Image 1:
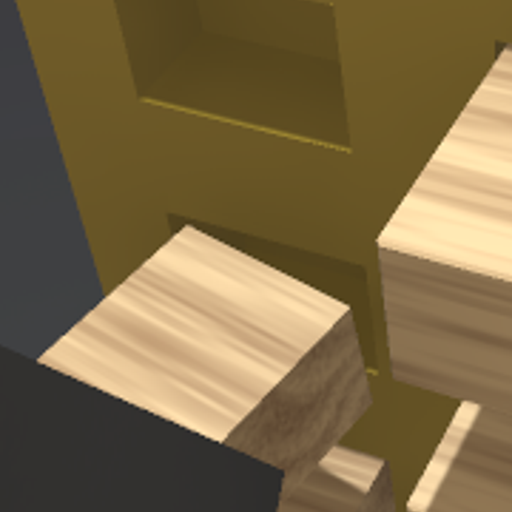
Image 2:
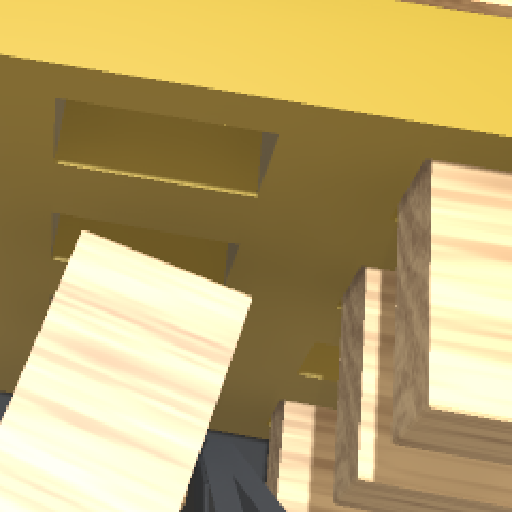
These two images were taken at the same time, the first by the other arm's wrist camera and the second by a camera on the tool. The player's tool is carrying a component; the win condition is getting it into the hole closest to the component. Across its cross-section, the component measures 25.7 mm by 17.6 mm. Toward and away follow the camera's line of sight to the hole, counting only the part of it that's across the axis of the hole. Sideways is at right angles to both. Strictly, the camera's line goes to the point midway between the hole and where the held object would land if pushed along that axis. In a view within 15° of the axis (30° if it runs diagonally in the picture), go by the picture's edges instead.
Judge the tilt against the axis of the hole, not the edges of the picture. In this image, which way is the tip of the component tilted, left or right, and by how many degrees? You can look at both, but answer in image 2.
Right, 13 degrees
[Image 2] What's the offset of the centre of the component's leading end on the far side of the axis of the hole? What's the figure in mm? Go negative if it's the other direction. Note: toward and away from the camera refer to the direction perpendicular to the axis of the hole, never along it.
-2
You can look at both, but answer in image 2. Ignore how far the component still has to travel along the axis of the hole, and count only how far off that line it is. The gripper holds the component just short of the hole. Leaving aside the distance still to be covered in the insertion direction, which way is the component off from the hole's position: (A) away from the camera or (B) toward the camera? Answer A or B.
B
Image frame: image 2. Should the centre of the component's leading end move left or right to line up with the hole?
Left
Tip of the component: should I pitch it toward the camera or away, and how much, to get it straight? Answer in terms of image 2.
Away, 4°
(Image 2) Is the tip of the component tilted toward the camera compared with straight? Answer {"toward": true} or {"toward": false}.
{"toward": true}
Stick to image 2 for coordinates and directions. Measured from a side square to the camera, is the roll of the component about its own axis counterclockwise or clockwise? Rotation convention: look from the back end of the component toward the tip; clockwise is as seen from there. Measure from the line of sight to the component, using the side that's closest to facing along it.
Counterclockwise
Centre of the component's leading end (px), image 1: (281, 312)
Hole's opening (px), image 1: (273, 294)
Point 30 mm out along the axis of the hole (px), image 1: (143, 476)
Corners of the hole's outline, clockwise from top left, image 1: (165, 211), (365, 266), (378, 375), (192, 318)
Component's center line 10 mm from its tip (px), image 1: (225, 368)
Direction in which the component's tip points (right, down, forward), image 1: [0.58, -0.61, 0.55]
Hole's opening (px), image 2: (141, 252)
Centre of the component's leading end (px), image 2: (164, 279)
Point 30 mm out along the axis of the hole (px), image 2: (111, 457)
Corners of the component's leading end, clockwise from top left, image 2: (82, 228), (252, 296), (241, 327), (85, 264)
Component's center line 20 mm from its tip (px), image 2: (114, 410)
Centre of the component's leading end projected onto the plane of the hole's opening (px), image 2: (168, 250)
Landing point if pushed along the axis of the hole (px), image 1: (298, 287)
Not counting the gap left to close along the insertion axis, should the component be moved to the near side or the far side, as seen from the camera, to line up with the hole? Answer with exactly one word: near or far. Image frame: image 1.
far
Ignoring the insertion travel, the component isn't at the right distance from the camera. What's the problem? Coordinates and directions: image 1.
It's too close to the camera.
